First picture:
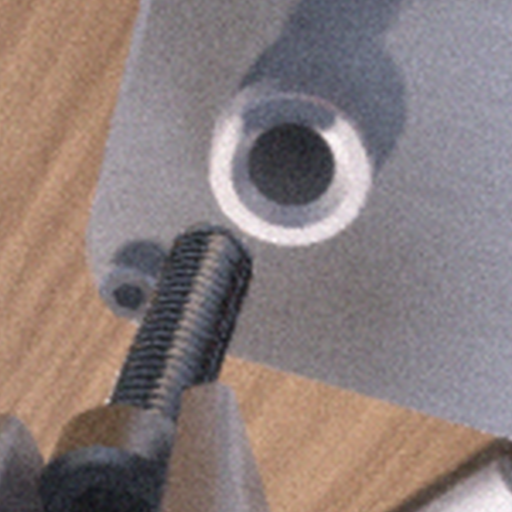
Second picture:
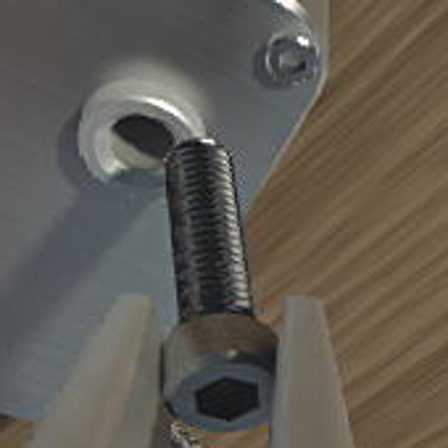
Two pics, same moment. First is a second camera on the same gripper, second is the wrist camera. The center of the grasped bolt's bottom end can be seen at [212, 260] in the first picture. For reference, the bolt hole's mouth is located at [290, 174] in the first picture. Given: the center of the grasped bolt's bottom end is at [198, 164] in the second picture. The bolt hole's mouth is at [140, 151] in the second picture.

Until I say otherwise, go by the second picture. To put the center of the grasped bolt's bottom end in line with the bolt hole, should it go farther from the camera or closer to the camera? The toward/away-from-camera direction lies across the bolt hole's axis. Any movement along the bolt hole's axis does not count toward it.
Farther
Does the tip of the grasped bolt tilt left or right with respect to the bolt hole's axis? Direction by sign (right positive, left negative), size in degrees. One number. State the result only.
-8
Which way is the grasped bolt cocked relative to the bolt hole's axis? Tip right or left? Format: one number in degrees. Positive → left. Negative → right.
8
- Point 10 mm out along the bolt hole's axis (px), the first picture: [286, 235]
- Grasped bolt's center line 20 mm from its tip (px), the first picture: [160, 397]
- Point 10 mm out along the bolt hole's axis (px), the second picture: [132, 208]
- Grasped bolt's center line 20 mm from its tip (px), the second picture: [214, 291]
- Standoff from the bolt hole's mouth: 0.65 cm
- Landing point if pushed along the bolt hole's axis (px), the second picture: [202, 127]
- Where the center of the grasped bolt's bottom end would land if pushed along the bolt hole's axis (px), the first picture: [217, 220]
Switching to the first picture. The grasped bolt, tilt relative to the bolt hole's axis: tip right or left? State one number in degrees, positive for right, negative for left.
8
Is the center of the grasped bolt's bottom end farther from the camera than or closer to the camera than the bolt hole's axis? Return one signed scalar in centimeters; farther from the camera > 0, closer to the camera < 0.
0.56
